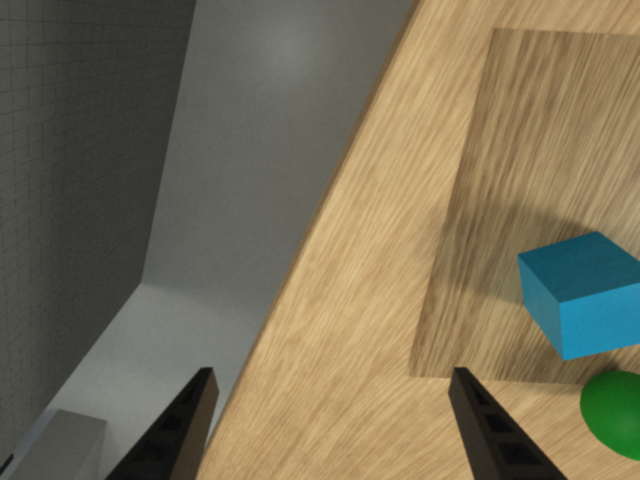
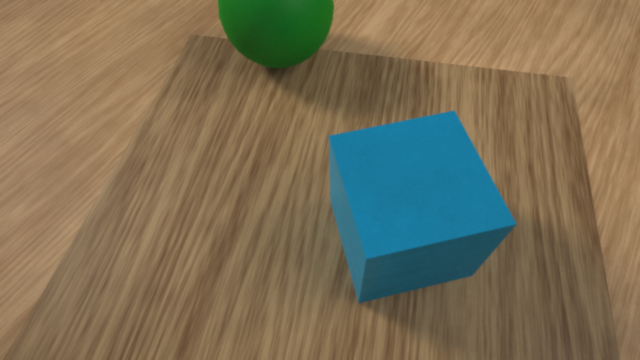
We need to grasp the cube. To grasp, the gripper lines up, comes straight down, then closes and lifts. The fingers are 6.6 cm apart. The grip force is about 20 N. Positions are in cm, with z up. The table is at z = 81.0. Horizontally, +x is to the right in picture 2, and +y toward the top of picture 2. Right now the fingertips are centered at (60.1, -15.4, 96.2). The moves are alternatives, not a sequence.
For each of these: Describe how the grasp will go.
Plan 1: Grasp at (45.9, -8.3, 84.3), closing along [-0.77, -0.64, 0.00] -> It slips out as the fingers close.
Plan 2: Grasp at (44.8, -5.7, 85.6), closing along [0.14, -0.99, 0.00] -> It's held firmly, and lifts cleanly.
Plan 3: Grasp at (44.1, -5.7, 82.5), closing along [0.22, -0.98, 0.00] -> It's held firmly, and lifts cleanly.
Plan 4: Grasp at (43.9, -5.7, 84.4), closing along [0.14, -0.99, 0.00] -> It's held firmly, and lifts cleanly.
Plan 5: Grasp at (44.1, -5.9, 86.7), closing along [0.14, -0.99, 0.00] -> The fingers miss it, and close on air.
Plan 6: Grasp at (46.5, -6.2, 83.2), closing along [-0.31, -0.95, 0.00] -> It slips out as the fingers close.
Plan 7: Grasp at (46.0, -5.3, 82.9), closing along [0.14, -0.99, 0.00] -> It's held firmly, and lifts cleanly.
